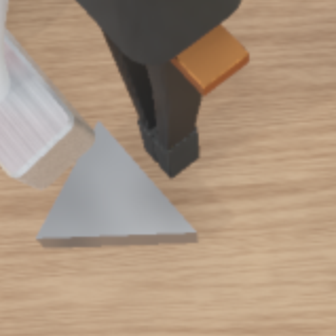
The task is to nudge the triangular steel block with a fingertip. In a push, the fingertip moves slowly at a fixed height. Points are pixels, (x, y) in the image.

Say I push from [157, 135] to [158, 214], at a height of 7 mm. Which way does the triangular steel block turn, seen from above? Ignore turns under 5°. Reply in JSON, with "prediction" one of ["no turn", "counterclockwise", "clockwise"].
{"prediction": "clockwise"}
